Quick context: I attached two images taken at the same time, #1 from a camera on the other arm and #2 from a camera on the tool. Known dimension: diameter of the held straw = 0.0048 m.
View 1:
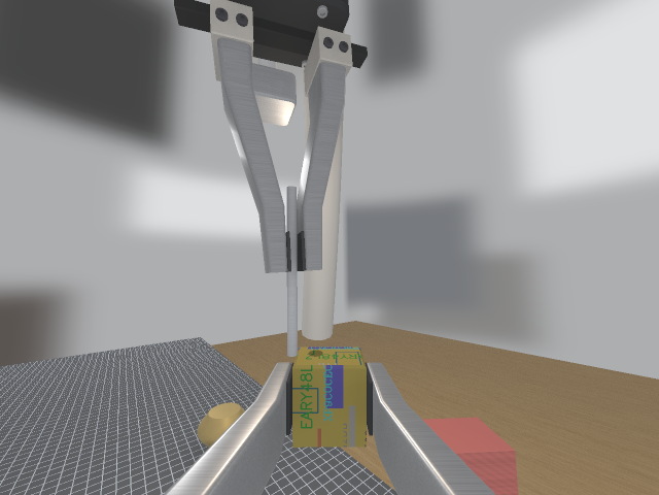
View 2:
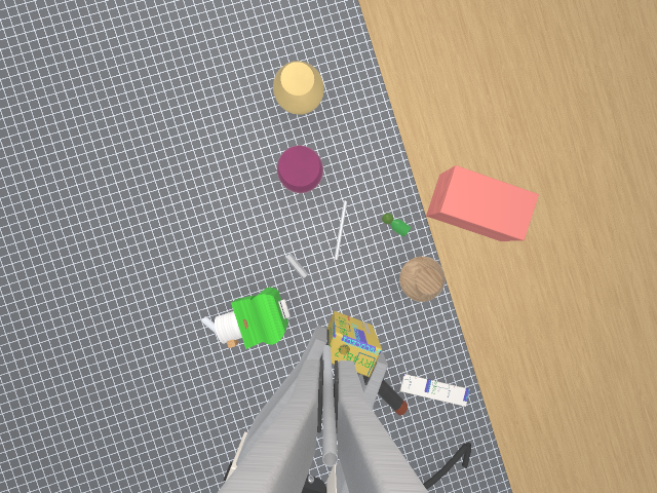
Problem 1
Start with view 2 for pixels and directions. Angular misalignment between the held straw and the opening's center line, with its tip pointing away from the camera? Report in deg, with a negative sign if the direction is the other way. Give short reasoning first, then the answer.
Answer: If it were straight, the held straw would be seen about 30° from end-on
It's seen about 24° from end-on
Its back end leans 30 - 24 = 6° closer to the camera, so its tip points farther from the camera
Answer: 6
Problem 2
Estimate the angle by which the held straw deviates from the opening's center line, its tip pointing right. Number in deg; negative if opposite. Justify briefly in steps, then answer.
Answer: Tip at (326, 348)
50 mm back along its center line: (328, 400)
If it were straight, that would be at (325, 412)
The difference has a component of 3.4 px right
At about 2.39 px/mm, that's 3.4 / 2.39 = 1.4 mm
Its back end leans asin(1.4 / 50) = 2° that way, so its tip points left
Answer: -2
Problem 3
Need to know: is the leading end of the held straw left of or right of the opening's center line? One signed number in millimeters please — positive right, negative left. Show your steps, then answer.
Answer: Tip at (326, 348), opening at (344, 349)
Gap along the axis ≈ 0.6 mm
Pushed straight in, it lands at (326, 348)
Its miss has a component of 17.5 px left
Scale that way ≈ 1.62 px/mm
Offset = 17.5 / 1.62 = 10.8 mm
Answer: -10.8
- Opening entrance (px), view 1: (315, 353)
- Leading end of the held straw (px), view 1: (292, 354)
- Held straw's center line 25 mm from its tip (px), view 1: (292, 299)
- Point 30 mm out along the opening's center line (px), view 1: (315, 289)
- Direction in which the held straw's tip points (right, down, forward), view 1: [0.02, 1.00, -0.08]
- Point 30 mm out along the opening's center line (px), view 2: (347, 381)
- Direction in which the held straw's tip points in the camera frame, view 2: [-0.02, -0.03, 1.00]
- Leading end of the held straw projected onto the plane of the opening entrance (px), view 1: (292, 356)
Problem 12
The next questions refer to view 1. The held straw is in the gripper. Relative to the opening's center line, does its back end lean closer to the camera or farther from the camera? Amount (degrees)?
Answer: 6 degrees farther
